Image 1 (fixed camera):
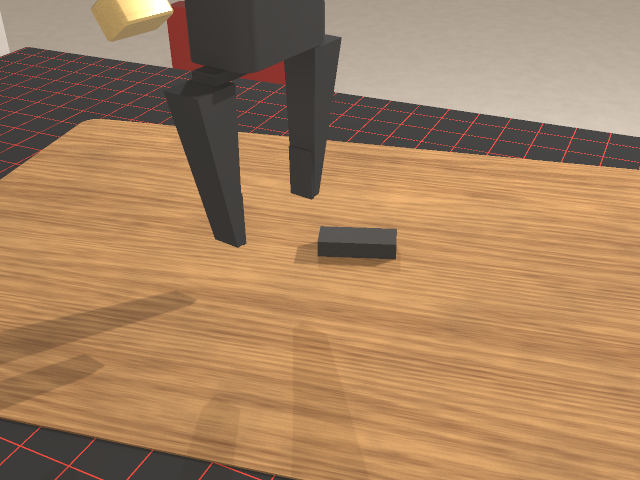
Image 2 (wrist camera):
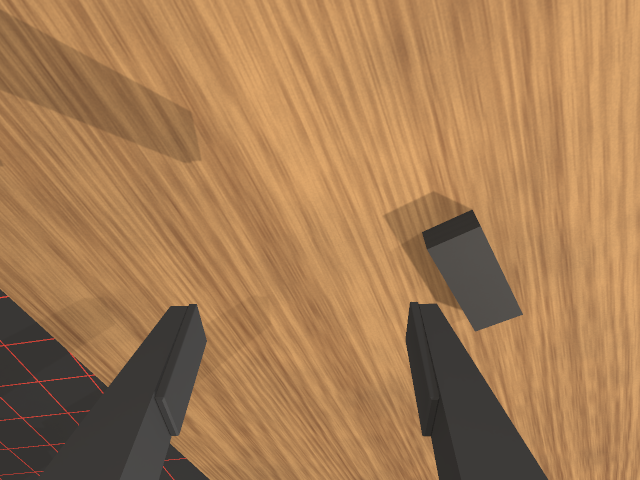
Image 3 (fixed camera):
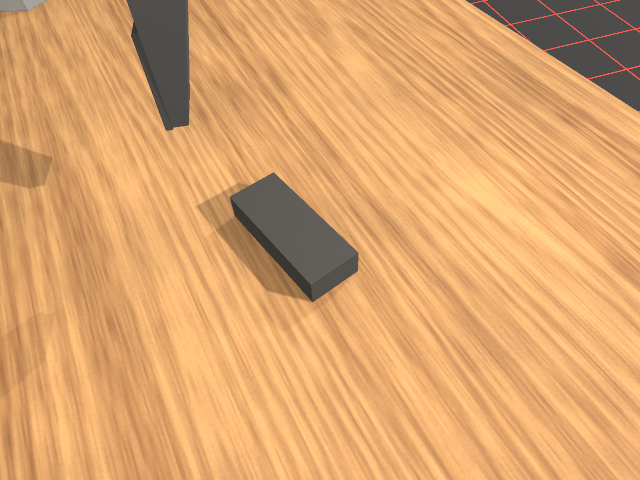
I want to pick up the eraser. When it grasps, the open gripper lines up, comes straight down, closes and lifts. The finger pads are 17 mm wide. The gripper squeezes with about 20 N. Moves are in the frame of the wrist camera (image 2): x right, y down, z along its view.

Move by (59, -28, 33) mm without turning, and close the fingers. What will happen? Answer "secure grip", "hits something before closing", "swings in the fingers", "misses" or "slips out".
secure grip

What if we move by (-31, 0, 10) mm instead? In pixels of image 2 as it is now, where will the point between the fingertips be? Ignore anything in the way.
(210, 315)

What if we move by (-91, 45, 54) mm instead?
(96, 403)

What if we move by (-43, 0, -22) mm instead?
(135, 337)

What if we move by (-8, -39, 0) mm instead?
(279, 193)

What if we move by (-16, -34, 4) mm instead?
(253, 212)

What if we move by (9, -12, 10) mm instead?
(331, 279)

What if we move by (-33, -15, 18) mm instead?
(211, 267)
